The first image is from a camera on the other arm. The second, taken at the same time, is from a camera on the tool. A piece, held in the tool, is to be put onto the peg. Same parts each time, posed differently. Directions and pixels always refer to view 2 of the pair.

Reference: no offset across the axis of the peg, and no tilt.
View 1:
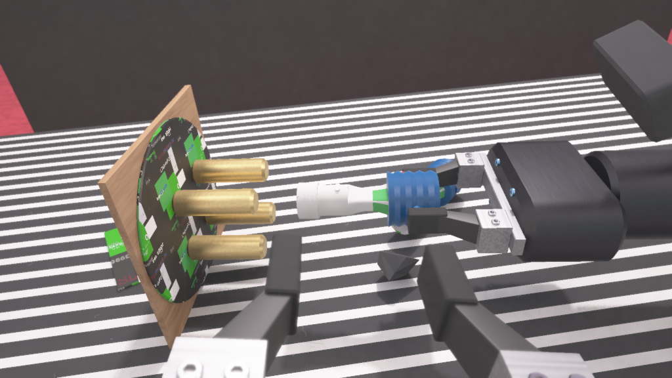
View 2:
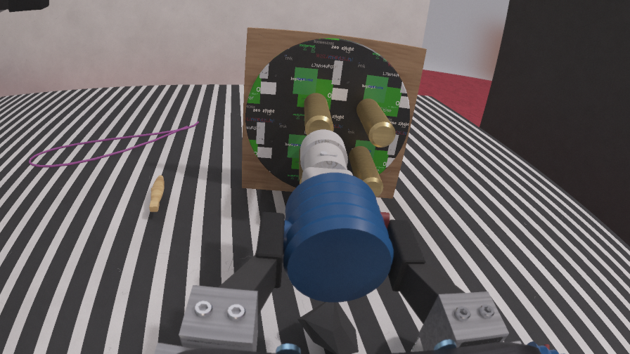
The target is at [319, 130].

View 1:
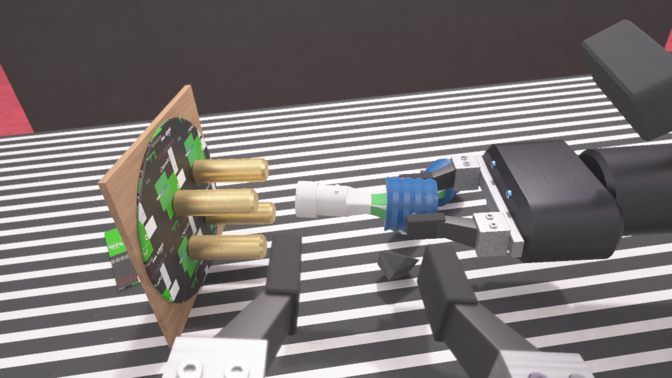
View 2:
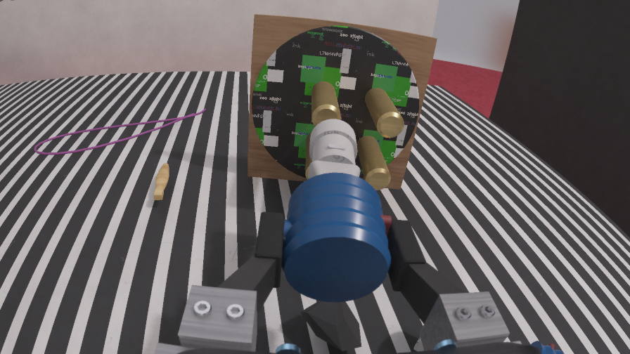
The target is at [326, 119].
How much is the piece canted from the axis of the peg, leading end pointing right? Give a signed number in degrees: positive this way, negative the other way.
3
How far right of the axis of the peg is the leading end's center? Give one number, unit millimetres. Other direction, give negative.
2
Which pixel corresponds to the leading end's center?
[332, 139]

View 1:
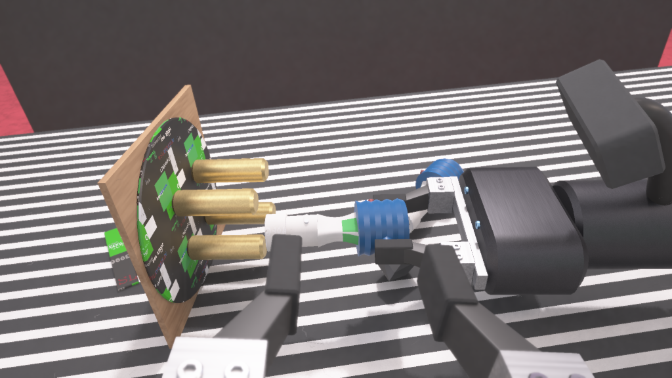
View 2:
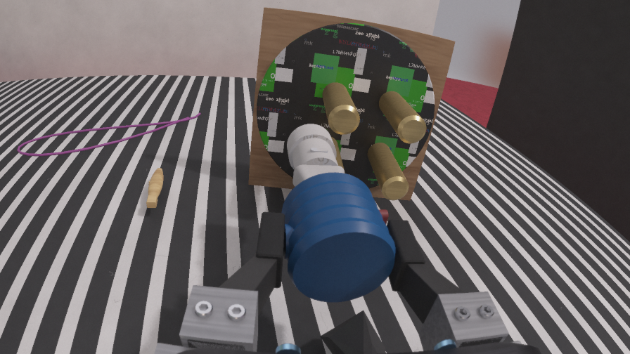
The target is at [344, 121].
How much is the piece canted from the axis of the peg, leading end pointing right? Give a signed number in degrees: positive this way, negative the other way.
-5
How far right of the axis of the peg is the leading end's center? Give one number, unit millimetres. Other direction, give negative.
-21
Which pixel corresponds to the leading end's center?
[309, 144]

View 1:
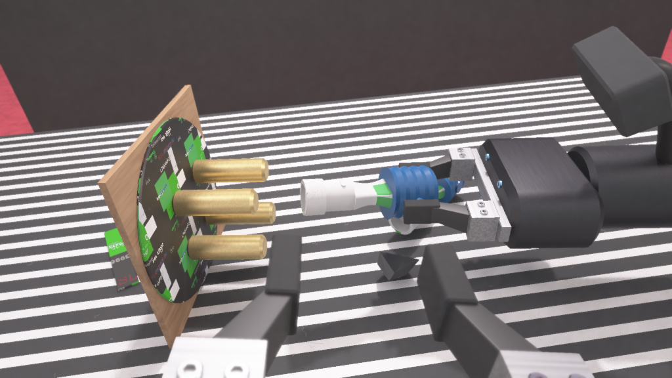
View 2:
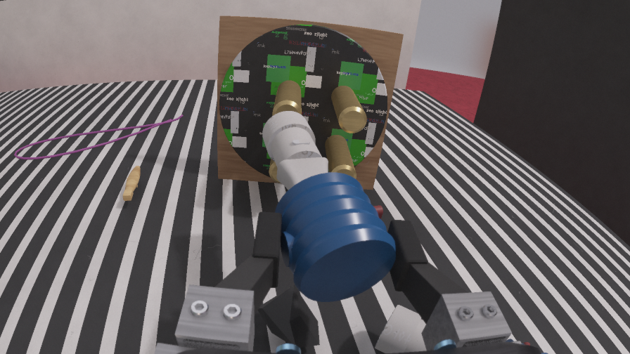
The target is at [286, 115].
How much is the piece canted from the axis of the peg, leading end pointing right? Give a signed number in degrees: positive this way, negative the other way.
-16
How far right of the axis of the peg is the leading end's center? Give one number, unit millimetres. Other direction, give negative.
0
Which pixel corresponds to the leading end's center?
[285, 131]
